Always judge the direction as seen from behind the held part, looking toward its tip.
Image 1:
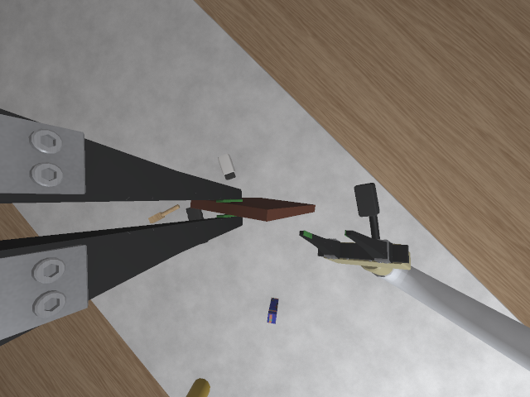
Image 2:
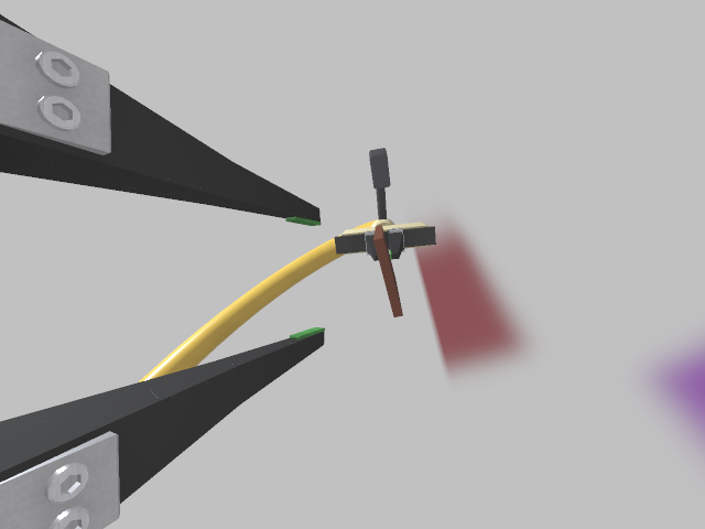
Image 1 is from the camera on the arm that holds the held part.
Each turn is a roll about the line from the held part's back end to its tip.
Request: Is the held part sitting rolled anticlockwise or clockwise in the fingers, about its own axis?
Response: clockwise
